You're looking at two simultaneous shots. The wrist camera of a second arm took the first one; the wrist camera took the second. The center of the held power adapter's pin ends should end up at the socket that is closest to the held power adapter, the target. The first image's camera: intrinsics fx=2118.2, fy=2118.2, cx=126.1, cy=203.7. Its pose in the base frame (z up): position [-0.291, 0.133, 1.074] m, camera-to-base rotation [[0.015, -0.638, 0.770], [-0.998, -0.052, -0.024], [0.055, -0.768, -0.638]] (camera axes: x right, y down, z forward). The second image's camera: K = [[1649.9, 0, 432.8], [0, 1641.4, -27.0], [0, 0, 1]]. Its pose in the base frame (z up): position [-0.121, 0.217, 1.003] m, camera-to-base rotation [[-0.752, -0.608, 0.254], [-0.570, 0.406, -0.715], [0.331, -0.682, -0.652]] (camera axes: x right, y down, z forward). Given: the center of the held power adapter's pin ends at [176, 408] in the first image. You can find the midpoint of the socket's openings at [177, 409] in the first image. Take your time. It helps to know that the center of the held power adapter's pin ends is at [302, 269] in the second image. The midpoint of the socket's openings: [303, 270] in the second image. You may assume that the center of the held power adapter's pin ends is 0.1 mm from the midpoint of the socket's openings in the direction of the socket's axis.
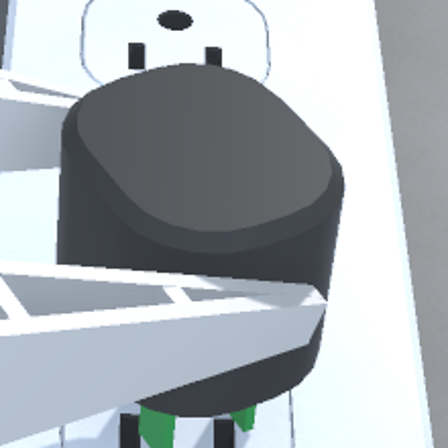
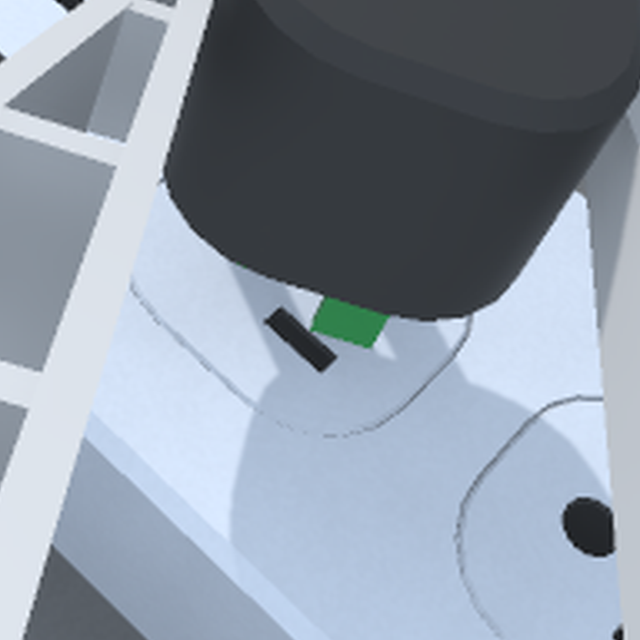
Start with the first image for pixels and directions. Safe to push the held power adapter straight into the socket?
No. Roll the held power adapter 30° clockwise, as seen from its tail end. Then guide it straight in.
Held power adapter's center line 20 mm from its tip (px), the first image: [187, 299]
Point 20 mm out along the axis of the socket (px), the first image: [187, 300]
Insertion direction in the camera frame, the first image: [-0.06, 0.77, 0.64]
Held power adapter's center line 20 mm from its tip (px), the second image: [363, 147]
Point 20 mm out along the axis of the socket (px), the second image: [363, 148]
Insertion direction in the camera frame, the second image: [-0.33, 0.68, 0.65]
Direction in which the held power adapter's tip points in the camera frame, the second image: [-0.33, 0.68, 0.65]
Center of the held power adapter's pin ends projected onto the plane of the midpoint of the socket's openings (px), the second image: [302, 270]
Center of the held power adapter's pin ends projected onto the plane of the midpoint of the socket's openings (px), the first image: [176, 408]
